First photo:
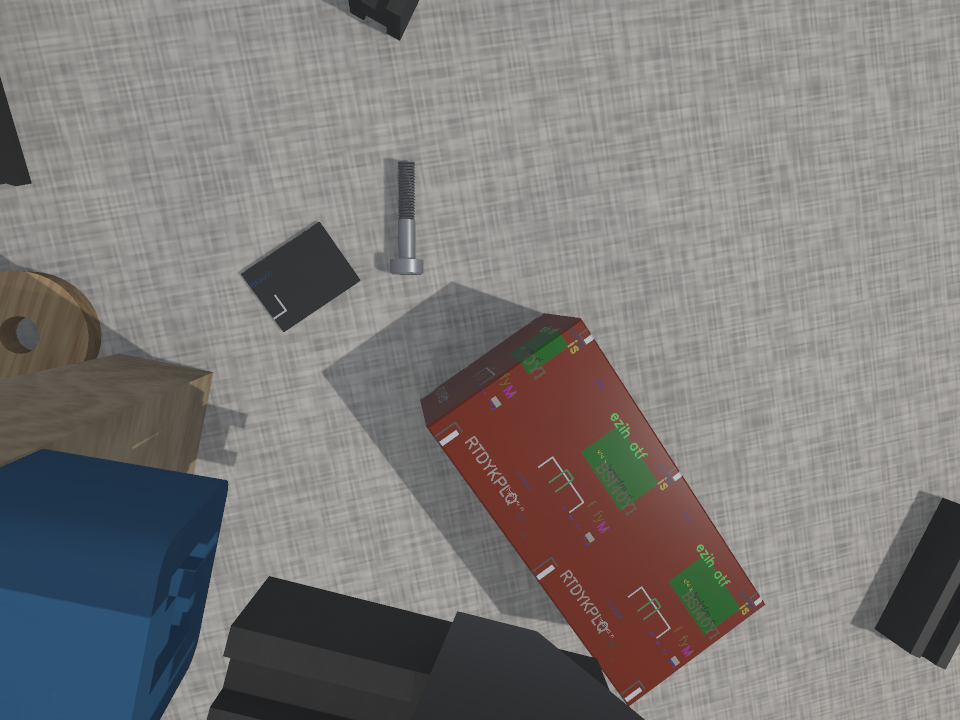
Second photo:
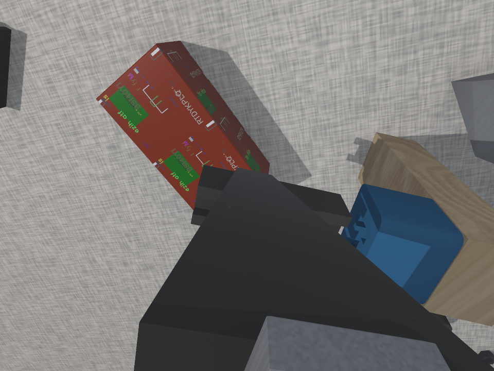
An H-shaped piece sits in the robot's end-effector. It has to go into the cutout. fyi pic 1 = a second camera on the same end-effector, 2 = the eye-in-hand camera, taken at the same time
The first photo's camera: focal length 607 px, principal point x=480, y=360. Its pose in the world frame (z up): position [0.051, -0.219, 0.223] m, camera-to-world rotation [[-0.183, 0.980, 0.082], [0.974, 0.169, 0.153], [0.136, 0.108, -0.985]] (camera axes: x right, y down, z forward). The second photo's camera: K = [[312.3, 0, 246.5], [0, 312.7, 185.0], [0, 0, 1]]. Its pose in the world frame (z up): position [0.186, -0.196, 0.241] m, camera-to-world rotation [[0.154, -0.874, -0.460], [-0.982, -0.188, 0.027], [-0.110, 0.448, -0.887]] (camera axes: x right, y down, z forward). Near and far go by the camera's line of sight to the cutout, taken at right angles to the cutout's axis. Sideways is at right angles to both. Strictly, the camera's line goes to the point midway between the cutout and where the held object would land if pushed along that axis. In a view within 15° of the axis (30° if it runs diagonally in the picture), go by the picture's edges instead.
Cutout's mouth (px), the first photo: x=182, y=604
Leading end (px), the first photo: x=238, y=649
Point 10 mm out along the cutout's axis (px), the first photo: x=244, y=613
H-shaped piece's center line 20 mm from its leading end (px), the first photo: x=354, y=678
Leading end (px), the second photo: x=337, y=222
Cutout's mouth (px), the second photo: x=355, y=238
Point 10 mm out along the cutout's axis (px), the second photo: x=333, y=233
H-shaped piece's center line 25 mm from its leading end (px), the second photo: x=283, y=211
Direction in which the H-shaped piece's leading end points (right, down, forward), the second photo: [0.97, 0.21, 0.12]
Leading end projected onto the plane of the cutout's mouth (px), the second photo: x=360, y=227
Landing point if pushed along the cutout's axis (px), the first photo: x=174, y=641

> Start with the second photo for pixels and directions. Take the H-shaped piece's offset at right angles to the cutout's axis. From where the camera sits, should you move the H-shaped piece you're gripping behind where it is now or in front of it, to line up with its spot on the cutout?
Behind

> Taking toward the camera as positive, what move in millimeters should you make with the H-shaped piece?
-3.5 mm

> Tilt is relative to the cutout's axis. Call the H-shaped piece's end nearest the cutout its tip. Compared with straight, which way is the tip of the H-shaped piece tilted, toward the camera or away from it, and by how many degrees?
Away from the camera, 7°

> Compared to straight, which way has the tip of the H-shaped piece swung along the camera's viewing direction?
Away from the camera

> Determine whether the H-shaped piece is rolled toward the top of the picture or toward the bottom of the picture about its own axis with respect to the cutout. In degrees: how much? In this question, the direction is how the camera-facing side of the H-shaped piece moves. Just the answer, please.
1° down

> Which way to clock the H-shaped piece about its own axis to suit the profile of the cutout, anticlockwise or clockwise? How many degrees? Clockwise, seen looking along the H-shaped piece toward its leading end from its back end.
1° anticlockwise

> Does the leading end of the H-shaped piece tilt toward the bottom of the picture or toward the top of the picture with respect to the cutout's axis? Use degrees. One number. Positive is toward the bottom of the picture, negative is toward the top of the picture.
-1

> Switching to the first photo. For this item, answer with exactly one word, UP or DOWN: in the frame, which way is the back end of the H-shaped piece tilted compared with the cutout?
DOWN

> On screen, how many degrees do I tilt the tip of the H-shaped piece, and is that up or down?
6°, down
